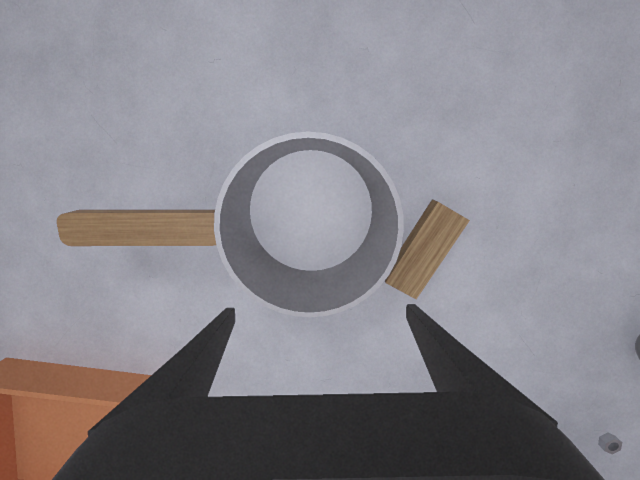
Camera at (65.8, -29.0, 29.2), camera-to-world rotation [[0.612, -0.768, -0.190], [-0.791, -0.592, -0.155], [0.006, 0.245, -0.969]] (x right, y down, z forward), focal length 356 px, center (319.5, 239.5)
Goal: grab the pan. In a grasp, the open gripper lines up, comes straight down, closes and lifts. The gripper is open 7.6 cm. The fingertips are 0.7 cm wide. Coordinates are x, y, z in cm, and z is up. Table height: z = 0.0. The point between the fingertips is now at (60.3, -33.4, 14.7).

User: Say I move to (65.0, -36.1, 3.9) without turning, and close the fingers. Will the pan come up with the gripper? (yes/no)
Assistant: yes
